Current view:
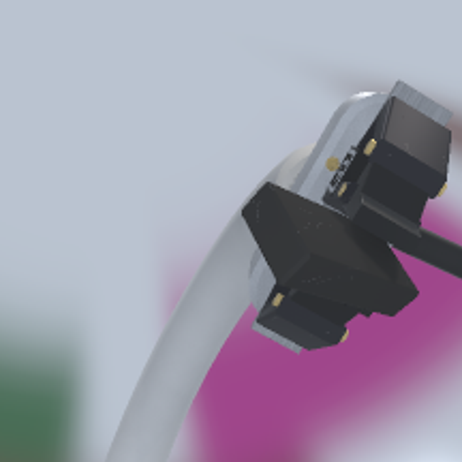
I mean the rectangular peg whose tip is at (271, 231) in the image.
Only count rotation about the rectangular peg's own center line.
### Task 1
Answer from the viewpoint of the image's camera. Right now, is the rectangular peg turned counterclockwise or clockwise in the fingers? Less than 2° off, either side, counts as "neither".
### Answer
Clockwise

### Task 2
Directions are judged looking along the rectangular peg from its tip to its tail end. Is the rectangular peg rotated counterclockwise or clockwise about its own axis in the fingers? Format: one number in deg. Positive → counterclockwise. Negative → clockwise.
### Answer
-17.7

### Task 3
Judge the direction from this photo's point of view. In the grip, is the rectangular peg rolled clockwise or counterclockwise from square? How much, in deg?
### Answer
17.7° clockwise

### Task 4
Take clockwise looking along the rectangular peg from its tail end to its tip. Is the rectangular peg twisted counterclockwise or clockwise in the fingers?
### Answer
Counterclockwise
